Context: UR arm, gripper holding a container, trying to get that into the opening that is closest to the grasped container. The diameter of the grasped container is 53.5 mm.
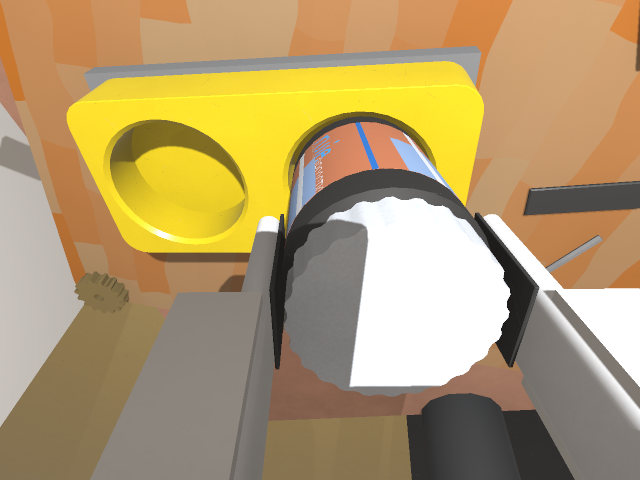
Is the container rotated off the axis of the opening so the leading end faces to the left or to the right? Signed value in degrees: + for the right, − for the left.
-6.0
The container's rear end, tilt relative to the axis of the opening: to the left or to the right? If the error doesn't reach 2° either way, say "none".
Right
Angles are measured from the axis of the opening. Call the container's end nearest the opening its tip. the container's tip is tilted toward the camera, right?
no
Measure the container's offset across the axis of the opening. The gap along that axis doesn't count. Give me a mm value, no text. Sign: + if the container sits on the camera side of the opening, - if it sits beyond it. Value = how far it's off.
5.1
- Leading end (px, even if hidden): [358, 182]
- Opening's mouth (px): [358, 186]
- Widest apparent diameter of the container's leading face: 123 px
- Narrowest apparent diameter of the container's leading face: 113 px
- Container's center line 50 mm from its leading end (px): [374, 243]
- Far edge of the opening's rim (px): [357, 241]
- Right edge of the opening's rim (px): [431, 185]
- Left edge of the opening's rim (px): [287, 186]
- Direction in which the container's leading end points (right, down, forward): [-0.01, -0.51, 0.86]
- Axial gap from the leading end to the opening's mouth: 5.1 mm
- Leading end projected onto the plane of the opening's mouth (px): [358, 175]
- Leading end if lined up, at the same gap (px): [358, 192]
